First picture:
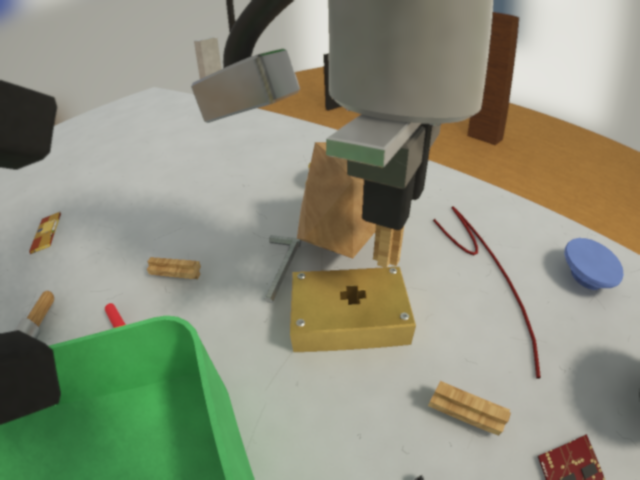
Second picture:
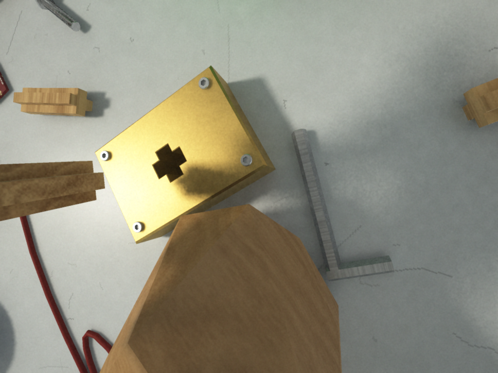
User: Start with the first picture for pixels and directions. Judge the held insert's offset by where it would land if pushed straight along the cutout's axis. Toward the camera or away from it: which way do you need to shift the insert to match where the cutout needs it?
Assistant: Toward
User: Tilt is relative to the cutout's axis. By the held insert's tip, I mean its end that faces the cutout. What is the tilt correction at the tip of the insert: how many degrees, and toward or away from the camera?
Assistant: 8.1° away from the camera
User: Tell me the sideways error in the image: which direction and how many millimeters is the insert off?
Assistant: Right, 16.2 mm
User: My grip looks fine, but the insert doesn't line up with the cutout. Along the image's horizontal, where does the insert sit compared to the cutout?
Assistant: To the right of it.
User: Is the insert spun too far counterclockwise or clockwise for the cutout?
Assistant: Clockwise
